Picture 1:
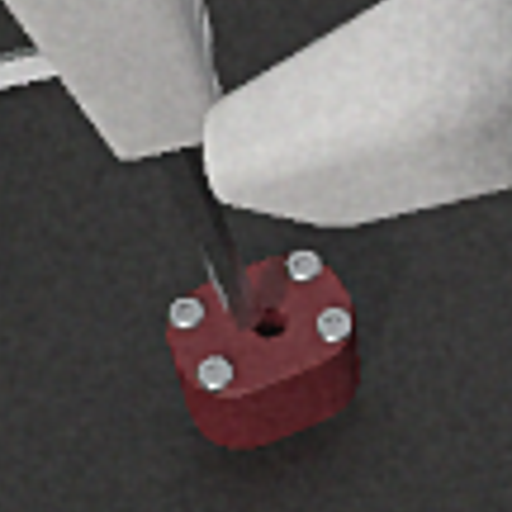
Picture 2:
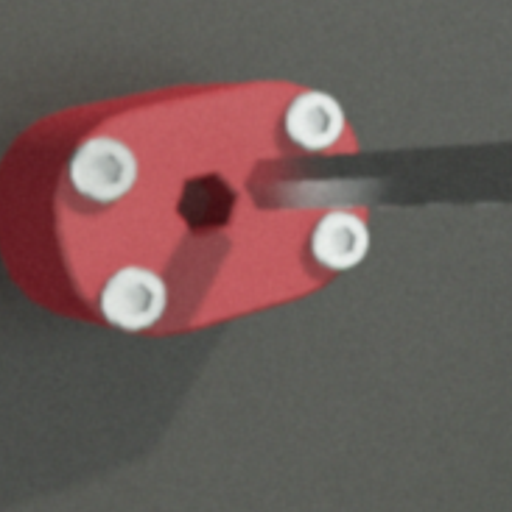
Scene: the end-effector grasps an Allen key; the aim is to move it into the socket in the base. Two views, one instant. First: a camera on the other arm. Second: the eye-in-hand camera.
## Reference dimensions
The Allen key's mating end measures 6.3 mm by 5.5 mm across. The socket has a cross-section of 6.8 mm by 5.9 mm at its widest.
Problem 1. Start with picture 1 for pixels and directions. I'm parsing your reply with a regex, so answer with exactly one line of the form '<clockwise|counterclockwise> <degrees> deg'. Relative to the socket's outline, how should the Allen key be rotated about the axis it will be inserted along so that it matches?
counterclockwise 14 deg
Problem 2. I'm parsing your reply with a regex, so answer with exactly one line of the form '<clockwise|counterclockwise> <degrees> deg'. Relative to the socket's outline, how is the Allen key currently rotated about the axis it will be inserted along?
clockwise 14 deg
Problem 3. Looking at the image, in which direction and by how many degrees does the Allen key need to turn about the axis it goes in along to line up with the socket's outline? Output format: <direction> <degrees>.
counterclockwise 14
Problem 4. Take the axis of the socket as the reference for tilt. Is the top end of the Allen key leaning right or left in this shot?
Left.
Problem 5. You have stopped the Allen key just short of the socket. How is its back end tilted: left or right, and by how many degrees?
Left, 6°
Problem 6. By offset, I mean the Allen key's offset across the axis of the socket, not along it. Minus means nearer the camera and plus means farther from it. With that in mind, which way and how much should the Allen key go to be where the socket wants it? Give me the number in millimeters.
+2 mm
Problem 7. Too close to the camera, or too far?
Too close.
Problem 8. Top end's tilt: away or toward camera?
toward
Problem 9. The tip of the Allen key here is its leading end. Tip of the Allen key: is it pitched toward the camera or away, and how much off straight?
Away, 3°
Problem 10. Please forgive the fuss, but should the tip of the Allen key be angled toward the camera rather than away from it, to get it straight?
Yes
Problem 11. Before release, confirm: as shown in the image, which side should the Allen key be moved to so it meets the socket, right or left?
Right
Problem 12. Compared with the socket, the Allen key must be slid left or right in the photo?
Right
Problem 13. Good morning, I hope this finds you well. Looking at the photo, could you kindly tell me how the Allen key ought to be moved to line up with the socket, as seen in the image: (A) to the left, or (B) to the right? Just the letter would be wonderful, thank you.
B
